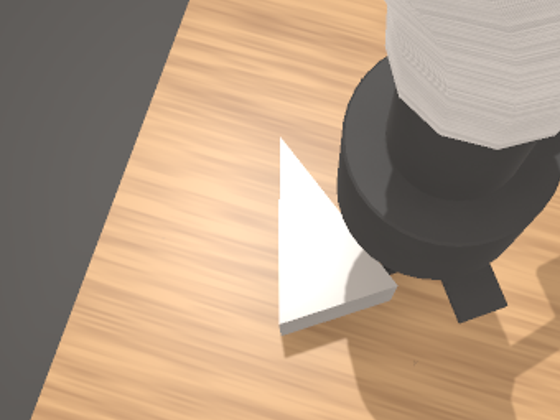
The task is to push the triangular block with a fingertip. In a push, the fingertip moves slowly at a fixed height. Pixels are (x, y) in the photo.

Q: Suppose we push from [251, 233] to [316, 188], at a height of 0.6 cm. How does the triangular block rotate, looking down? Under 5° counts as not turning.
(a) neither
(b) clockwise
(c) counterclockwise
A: b
